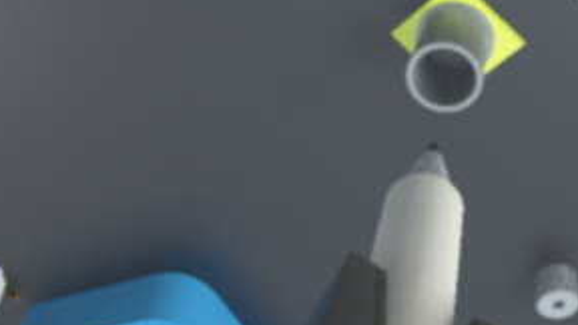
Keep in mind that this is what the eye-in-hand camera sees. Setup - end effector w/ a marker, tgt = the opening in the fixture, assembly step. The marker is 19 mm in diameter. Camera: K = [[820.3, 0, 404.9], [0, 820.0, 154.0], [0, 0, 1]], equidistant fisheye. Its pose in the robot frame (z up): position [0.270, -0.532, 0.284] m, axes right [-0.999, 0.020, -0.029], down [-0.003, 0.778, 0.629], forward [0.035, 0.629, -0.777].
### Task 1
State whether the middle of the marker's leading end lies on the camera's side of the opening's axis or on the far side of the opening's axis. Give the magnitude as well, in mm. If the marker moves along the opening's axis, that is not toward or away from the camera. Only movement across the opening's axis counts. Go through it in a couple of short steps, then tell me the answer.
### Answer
Leading end at [433, 145], opening at [444, 77]
Gap along the axis ≈ 43.7 mm
Pushed straight in, it lands at [450, 78]
Its miss has a component of 1.3 px towards the camera
Scale that way ≈ 2.72 px/mm
Offset = 1.3 / 2.72 = 0.5 mm
Answer: camera's side, 0.5 mm

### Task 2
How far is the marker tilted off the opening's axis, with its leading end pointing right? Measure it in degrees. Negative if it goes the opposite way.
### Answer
-2

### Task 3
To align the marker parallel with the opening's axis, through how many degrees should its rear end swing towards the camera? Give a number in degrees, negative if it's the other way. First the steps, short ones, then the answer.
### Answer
If it were straight, the marker would be seen about 32° from end-on
It's seen about 26° from end-on
Its rear end leans 32 - 26 = 6° towards the camera, so its leading end points away from the camera
Answer: -6

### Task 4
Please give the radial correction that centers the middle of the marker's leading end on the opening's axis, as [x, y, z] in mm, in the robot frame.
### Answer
[2.1, 0.1, -0.3]

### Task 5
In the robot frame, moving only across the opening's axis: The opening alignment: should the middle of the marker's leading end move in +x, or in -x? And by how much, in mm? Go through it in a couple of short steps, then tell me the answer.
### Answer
Move right ≈ -2.0 mm, along [-0.97, 0.20, 0.15]
Move away from the camera ≈ 0.5 mm, along [0.21, 0.97, 0.10]
x: -2.0 × -0.97 + 0.5 × 0.21 = 2.0 mm
Answer: +x, 2.0 mm

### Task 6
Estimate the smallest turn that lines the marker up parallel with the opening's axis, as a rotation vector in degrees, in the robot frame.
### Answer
[-5, 3, 1]

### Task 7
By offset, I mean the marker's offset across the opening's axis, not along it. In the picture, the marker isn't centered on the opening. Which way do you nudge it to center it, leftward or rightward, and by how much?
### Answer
Leftward, 2.0 mm

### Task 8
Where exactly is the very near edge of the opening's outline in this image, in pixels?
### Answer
[451, 49]

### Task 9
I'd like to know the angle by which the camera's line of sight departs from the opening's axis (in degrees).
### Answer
27 degrees
